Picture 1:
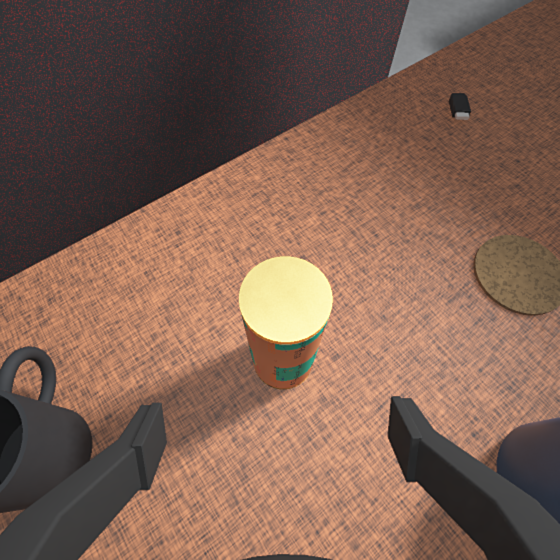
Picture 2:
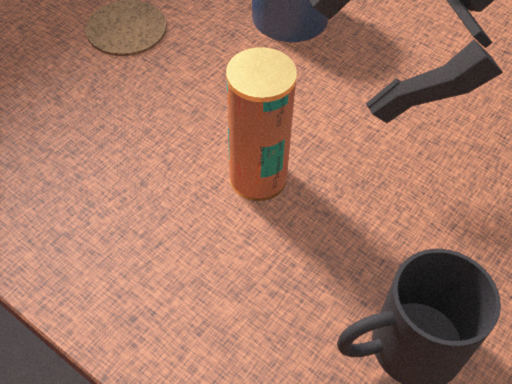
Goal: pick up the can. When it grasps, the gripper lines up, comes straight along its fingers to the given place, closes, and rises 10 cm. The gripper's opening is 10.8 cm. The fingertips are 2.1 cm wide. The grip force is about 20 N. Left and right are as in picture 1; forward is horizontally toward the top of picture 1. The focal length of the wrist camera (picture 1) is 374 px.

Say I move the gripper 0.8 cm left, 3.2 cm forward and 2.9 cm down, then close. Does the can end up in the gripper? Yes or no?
No

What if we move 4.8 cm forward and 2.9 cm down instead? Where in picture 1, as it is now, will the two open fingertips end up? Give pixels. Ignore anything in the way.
[188, 344] and [365, 340]

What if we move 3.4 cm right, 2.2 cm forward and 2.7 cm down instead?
[242, 386] and [430, 381]
